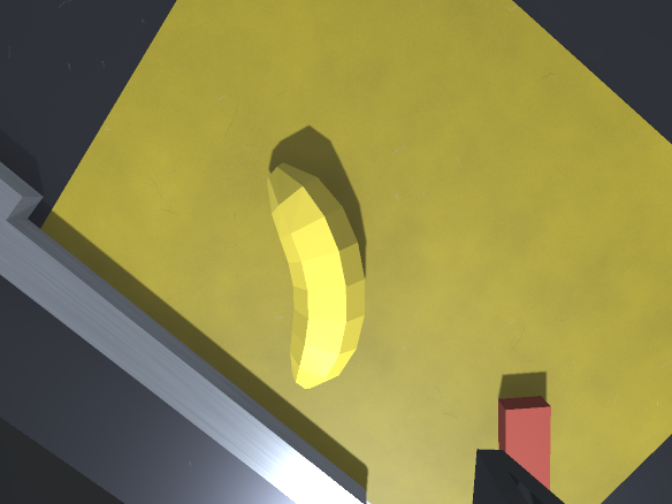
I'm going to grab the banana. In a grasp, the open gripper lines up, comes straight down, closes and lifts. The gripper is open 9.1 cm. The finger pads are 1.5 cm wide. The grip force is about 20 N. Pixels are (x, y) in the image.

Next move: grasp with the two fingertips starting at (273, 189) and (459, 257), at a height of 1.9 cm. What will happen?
It slips out of the fingers as they lift.
